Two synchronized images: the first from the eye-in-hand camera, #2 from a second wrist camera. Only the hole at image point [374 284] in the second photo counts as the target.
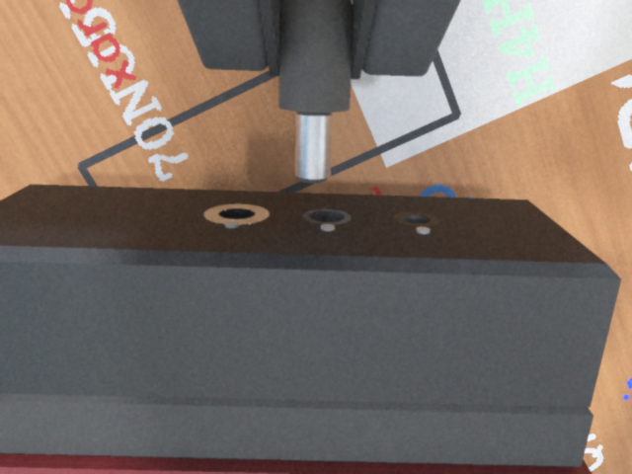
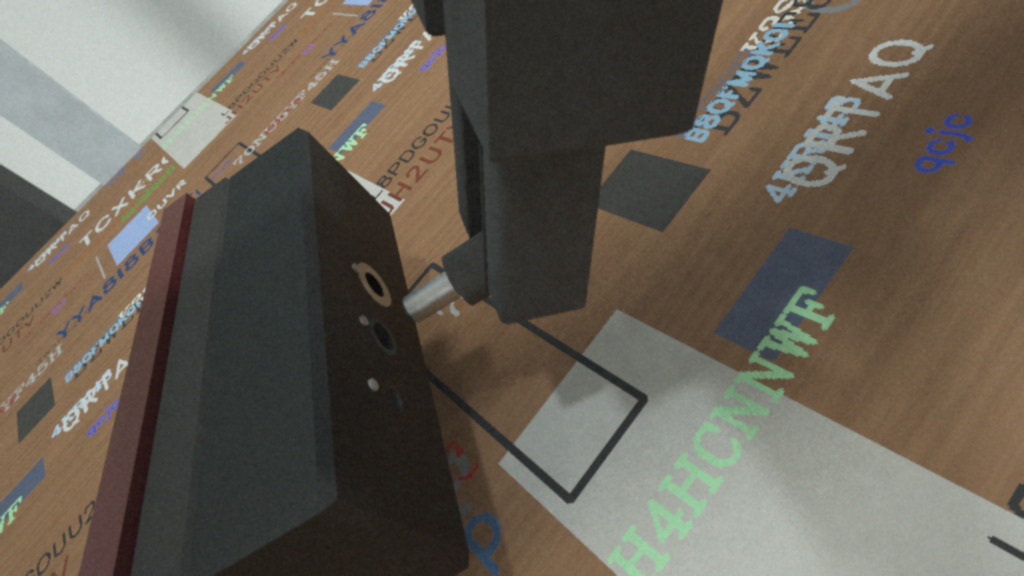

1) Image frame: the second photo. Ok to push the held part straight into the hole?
No. Move the held part 7.9 mm toward the top of the picture and 8.8 mm to the far side. Then push it straight in.
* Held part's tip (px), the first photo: (312, 180)
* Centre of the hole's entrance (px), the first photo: (236, 213)
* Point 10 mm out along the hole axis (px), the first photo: (235, 151)
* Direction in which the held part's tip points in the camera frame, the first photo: [-0.03, 0.94, 0.33]
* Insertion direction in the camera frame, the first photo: [-0.03, 0.94, 0.35]
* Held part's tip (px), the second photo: (408, 312)
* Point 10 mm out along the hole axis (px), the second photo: (415, 257)
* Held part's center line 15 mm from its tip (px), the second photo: (476, 269)
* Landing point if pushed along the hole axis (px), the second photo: (383, 328)
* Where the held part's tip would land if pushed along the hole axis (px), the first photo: (311, 215)
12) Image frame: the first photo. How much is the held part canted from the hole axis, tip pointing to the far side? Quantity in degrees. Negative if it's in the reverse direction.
-1
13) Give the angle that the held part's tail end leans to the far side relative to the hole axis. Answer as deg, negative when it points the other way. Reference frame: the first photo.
1
